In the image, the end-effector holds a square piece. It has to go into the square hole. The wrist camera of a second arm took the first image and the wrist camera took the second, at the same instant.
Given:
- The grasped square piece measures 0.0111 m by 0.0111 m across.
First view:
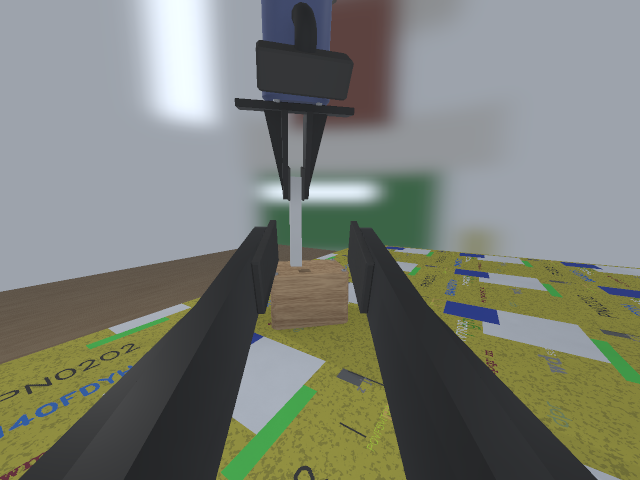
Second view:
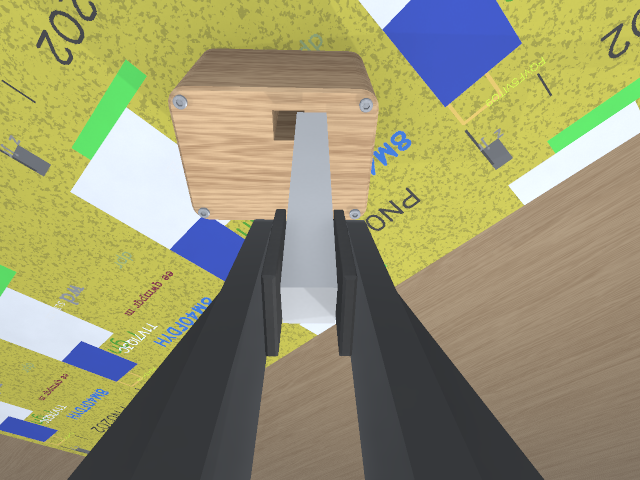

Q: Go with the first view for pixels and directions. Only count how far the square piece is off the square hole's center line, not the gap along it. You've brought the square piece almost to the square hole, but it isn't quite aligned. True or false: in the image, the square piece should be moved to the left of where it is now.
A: False

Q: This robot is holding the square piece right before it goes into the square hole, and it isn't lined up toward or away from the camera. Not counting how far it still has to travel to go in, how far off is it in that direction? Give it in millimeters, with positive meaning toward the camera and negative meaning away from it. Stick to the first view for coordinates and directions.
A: +3.9 mm

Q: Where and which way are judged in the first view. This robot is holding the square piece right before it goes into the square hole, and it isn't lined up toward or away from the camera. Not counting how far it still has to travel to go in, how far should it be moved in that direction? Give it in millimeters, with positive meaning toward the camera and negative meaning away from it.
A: -3.9 mm

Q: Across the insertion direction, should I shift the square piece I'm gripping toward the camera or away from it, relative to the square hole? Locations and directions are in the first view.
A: I should shift it away from the camera.
